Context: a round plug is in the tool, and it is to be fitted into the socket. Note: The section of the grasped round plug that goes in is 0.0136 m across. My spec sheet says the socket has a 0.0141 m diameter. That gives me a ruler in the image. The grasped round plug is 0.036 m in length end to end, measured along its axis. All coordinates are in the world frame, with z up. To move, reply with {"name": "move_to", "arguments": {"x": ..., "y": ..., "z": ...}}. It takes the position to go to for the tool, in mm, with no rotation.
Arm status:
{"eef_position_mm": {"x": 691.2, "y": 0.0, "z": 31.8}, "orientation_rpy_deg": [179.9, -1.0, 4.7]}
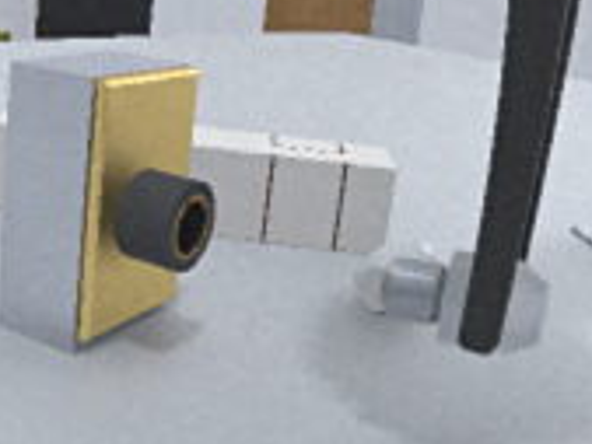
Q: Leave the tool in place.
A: {"name": "move_to", "arguments": {"x": 691.2, "y": 0.0, "z": 31.8}}
